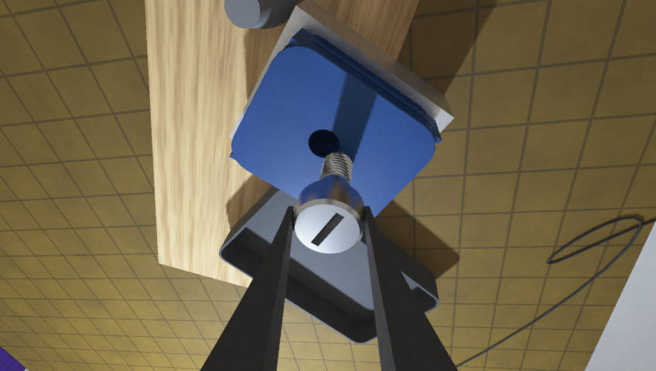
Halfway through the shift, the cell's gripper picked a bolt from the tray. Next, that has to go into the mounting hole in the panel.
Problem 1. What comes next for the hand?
Move the bolt 12 mm left and 12 mm closer to the camera. Then push it straight in.
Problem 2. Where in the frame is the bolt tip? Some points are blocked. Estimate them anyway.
[337, 163]
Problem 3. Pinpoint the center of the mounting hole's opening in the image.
[323, 144]
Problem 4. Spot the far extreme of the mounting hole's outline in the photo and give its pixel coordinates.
[320, 157]
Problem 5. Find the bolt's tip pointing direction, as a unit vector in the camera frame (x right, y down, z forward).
[0.11, -0.57, 0.82]
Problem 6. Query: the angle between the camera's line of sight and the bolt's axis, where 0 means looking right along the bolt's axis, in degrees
31
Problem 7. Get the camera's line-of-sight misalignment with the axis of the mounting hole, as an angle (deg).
28
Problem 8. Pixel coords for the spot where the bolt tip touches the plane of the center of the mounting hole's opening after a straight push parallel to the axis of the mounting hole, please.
[338, 163]
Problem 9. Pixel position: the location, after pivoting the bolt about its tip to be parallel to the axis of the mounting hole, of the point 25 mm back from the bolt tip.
[333, 184]
